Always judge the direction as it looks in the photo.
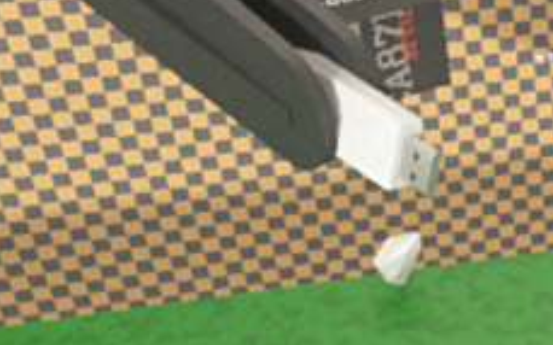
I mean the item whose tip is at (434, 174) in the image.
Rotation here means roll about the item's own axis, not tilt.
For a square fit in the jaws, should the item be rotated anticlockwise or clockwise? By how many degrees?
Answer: anticlockwise, 16 deg

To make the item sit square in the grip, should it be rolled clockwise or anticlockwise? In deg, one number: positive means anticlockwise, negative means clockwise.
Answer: +16
